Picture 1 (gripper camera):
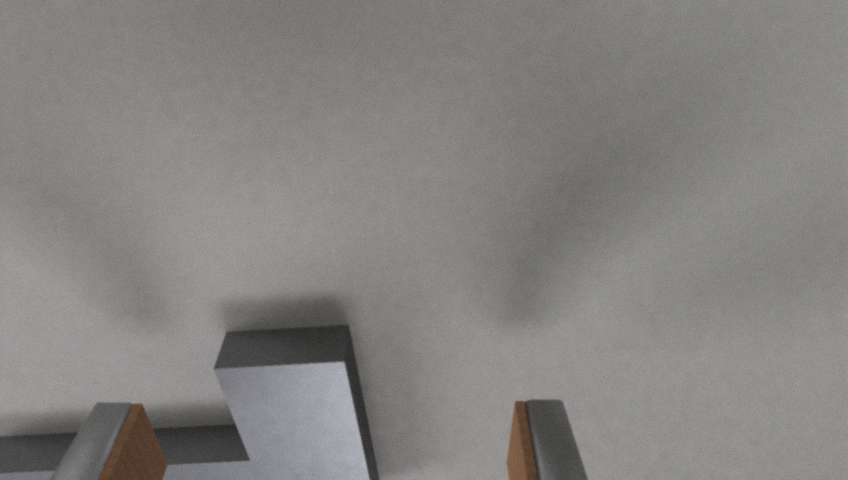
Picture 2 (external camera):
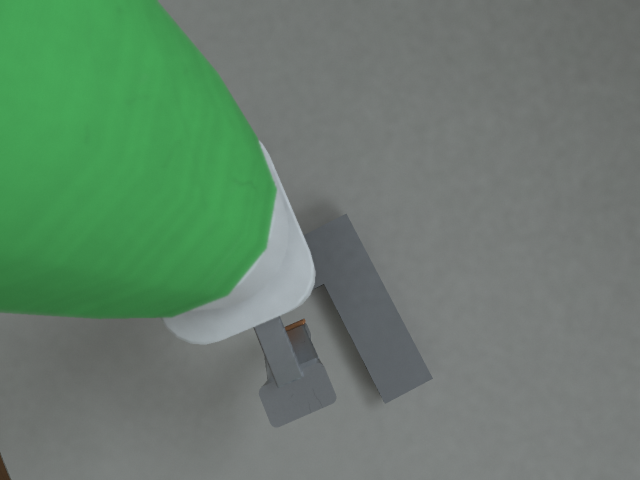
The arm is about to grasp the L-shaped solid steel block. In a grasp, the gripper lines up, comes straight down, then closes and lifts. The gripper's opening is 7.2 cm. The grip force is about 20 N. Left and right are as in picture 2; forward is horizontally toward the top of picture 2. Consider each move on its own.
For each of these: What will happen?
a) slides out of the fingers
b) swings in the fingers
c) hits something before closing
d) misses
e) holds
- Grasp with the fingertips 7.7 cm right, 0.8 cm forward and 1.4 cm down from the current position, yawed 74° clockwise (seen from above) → c
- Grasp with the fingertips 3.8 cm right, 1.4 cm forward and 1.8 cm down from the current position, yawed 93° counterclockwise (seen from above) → c
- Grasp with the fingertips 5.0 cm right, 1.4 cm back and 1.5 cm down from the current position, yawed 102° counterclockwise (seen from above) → e
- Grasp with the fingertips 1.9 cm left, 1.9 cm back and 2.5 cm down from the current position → c
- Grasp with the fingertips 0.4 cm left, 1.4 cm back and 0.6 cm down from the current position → d
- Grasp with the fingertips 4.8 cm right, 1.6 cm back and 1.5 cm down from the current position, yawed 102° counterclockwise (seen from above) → e
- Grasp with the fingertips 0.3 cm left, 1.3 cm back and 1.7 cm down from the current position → e
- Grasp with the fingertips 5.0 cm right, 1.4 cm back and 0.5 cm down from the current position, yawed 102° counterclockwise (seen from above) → d
